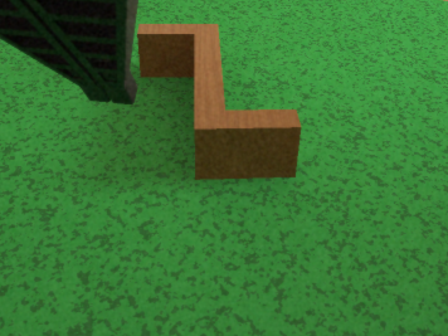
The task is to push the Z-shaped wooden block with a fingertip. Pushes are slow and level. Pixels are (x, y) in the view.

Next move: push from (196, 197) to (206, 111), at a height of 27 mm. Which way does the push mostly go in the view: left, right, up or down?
up

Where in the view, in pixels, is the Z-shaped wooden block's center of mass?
(208, 91)

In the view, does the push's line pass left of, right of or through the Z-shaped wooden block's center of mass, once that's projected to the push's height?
Through it

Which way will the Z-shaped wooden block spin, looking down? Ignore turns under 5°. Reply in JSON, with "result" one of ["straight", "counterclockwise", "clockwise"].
{"result": "straight"}
